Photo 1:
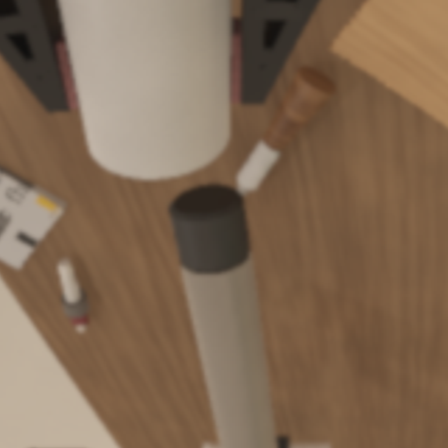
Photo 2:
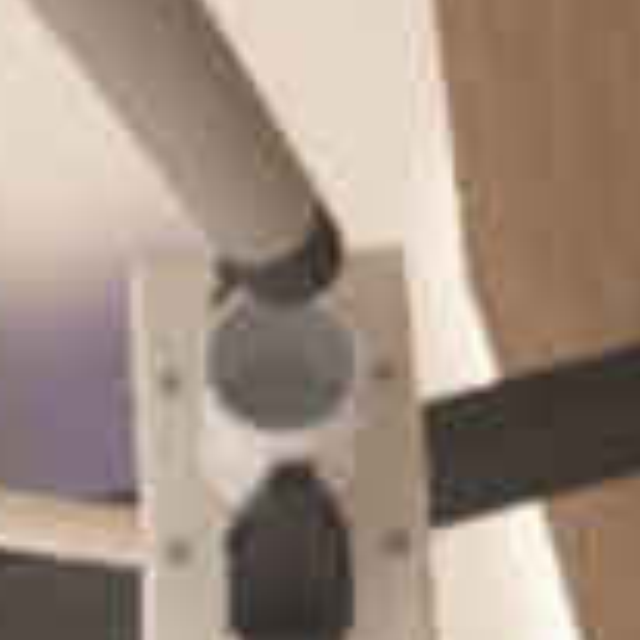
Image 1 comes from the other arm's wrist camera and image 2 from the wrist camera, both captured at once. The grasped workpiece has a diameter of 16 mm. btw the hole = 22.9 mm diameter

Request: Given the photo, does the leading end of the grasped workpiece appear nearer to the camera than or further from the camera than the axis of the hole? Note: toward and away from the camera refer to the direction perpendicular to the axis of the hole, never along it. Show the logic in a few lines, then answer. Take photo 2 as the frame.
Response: Photo 2: leading end at (293, 259), hole at (282, 357)
Photo 1: leading end at (205, 198), hole at (158, 133)
Let g be the gap along the axis, d the offset away from photo 2's camera, and s the offset to the right in photo 2
s ≈ 1.1 mm
In photo 2 it looks 13.8 mm out along the axis: 0.3 g + 0.95 d - 0.01 s = 13.8
In photo 1 it looks 14.7 mm out along the axis: 0.78 g + 0.01 d - 0.63 s = 14.7
Solving: g = 19.6 mm, d = 8.3 mm
=> Further

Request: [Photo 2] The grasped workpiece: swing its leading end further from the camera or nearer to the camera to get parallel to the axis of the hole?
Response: Further
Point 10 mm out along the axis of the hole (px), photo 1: (162, 172)
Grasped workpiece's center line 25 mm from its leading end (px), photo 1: (222, 292)
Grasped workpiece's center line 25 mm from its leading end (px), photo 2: (234, 169)
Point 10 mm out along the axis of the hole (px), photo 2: (283, 337)
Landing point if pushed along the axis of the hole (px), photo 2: (292, 307)
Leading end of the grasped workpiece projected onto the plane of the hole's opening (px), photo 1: (202, 126)
